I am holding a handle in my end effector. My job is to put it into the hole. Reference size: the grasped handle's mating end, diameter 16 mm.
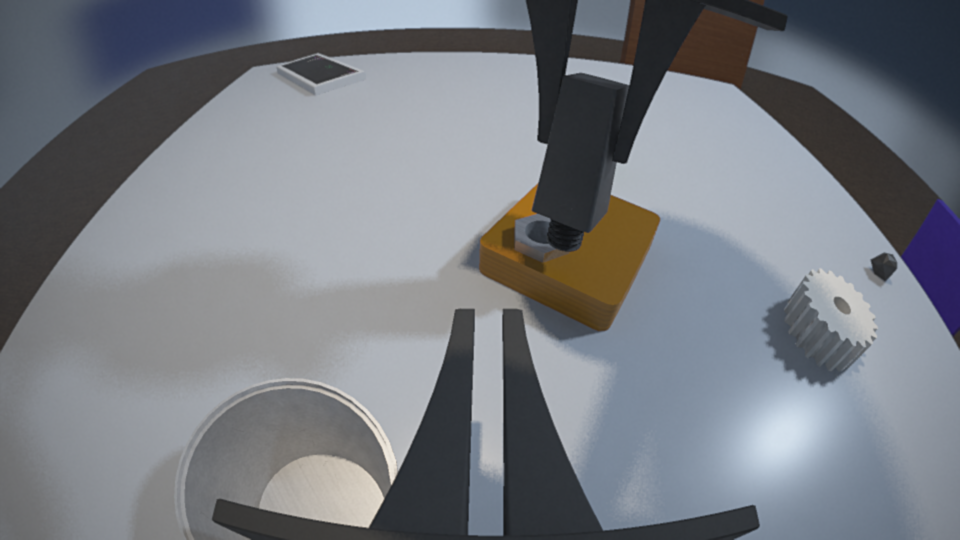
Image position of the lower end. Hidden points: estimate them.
(563, 242)
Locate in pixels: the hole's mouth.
(542, 231)
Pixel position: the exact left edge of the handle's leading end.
(547, 239)
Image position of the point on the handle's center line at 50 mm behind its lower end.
(587, 133)
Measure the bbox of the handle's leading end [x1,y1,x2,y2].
[547, 233, 579, 251]
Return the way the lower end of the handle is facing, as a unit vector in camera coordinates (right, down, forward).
[-0.09, 0.80, 0.59]
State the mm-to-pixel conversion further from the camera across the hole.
1.3
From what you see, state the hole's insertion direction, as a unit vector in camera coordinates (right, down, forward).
[-0.03, 0.71, 0.71]
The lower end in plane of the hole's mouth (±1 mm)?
No
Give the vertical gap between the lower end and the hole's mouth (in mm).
7.7 mm
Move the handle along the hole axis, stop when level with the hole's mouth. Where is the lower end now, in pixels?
(560, 255)
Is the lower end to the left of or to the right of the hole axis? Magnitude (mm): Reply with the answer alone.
Right, 10.2 mm
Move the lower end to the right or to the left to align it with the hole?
Left
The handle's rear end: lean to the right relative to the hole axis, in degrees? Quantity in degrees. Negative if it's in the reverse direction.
1
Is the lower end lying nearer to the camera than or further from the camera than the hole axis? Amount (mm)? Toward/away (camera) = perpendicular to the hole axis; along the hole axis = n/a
Nearer, 14.2 mm
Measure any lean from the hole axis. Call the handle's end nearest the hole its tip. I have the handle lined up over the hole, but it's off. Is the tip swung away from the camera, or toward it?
Toward the camera.
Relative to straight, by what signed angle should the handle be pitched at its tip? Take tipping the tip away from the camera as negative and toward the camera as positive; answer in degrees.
-9°
